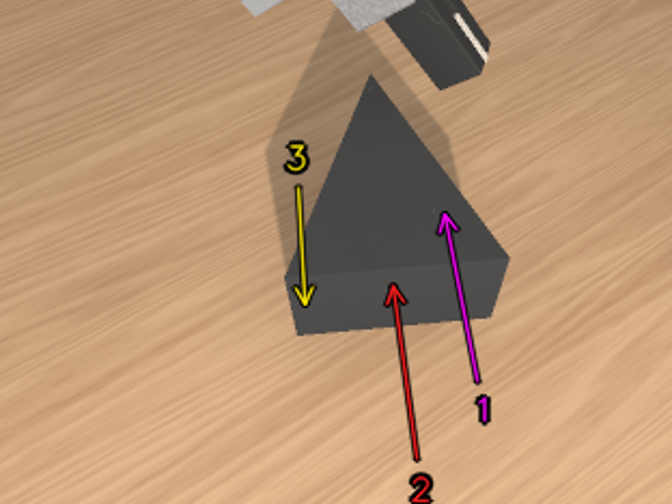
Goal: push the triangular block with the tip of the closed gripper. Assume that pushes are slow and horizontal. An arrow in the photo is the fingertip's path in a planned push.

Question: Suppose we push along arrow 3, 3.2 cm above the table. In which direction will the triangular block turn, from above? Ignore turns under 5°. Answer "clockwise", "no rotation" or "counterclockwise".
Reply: counterclockwise
